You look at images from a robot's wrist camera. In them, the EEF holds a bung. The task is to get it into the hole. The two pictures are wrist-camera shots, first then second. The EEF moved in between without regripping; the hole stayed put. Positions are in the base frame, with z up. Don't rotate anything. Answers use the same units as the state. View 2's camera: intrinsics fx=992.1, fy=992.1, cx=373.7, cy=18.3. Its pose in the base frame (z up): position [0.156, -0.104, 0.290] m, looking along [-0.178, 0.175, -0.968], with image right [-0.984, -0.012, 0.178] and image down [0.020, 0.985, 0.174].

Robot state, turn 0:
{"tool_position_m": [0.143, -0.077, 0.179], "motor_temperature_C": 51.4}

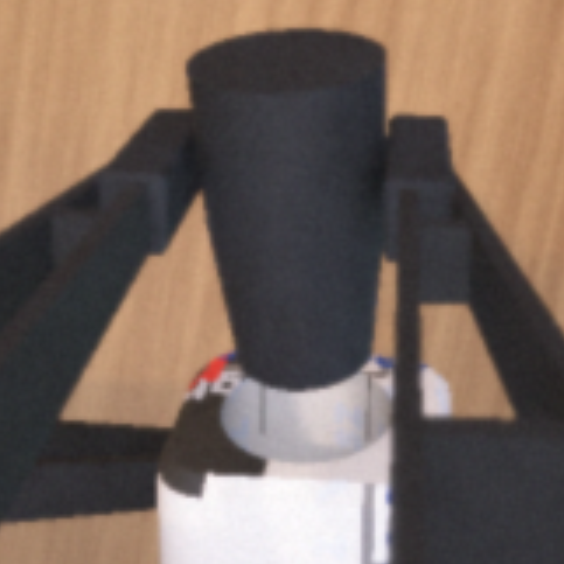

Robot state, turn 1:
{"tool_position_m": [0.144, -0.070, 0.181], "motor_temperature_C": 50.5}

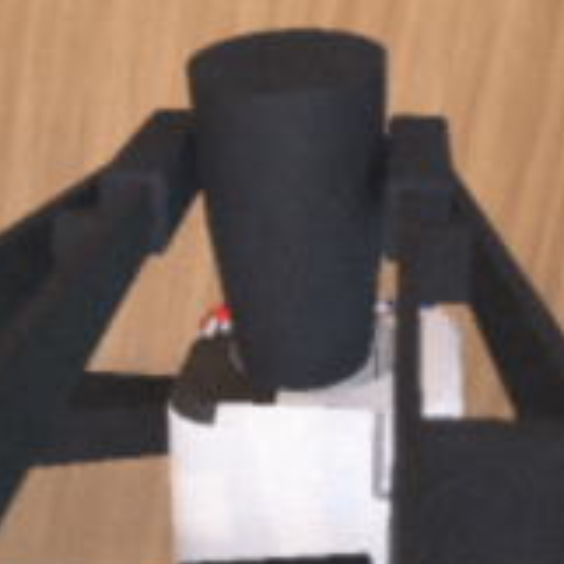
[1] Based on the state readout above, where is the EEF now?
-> [0.144, -0.070, 0.181]

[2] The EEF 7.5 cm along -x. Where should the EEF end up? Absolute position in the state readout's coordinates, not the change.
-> [0.069, -0.070, 0.181]

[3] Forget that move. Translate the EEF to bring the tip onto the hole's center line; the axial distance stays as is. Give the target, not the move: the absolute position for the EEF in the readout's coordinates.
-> [0.142, -0.070, 0.176]

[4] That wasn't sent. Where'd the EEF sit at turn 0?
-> [0.143, -0.077, 0.179]
